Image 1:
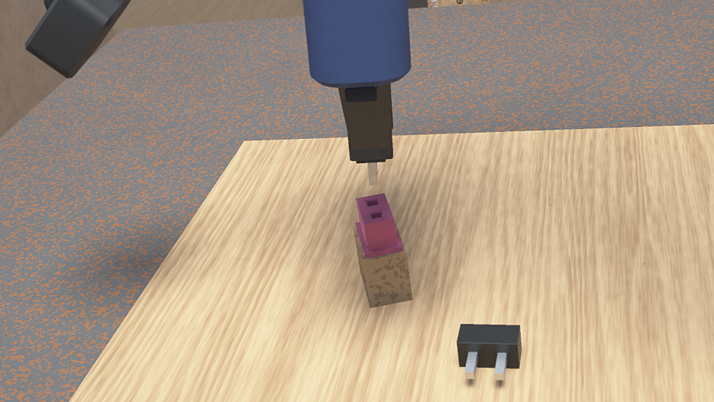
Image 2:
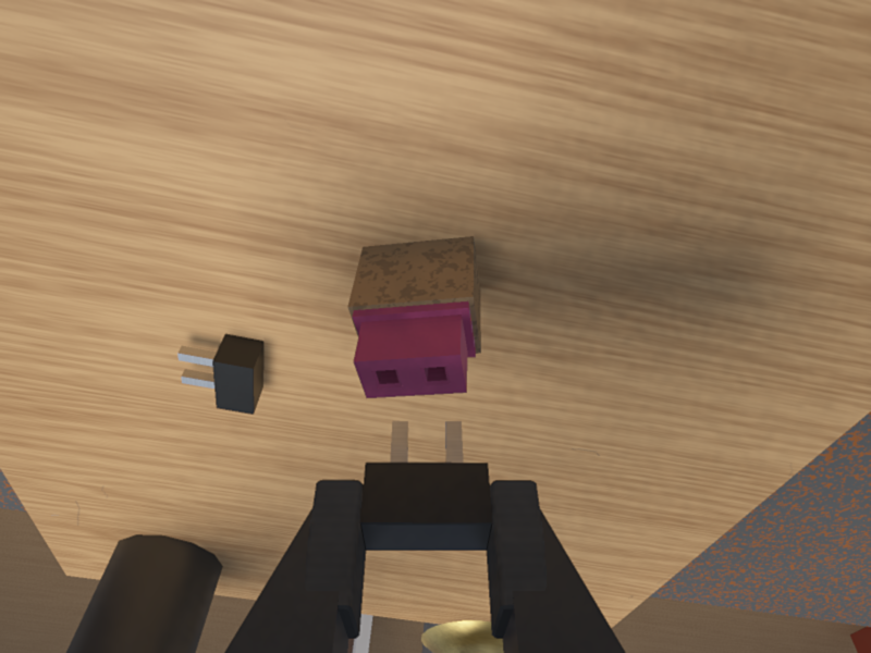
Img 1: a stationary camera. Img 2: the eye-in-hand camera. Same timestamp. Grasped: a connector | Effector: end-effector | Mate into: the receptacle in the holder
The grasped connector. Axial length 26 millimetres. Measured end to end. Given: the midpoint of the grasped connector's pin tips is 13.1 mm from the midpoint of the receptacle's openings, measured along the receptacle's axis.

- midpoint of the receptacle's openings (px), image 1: (374, 208)
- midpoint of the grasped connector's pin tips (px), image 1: (373, 178)
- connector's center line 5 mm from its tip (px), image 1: (372, 168)
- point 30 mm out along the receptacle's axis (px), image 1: (365, 149)
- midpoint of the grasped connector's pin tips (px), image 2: (426, 425)
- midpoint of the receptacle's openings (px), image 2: (411, 377)
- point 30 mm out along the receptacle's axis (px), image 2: (398, 487)
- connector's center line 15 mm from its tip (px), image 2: (426, 486)
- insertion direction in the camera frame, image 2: [0.05, -0.69, 0.72]
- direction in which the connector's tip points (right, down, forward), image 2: [0.00, -0.73, 0.68]
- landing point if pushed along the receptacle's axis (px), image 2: (430, 381)
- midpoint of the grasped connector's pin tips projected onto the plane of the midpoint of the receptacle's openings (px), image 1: (377, 203)
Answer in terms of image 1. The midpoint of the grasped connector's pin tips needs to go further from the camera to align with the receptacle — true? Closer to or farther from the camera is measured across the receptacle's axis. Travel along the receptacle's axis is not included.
no
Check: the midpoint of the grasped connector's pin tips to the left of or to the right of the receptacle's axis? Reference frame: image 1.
right
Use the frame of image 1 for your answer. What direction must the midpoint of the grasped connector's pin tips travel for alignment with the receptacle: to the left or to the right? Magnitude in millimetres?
1.6 mm left
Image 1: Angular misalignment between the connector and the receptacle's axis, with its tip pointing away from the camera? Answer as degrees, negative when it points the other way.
-3
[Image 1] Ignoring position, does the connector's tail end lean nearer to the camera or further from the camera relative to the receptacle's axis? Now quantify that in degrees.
3° further
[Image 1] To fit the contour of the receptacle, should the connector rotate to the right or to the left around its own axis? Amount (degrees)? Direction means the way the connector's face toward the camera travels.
10° right
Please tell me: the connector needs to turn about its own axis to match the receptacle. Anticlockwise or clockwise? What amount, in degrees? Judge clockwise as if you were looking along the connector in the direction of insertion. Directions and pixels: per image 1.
10° anticlockwise
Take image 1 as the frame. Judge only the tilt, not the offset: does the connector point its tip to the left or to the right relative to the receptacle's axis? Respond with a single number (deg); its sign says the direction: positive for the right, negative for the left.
-4
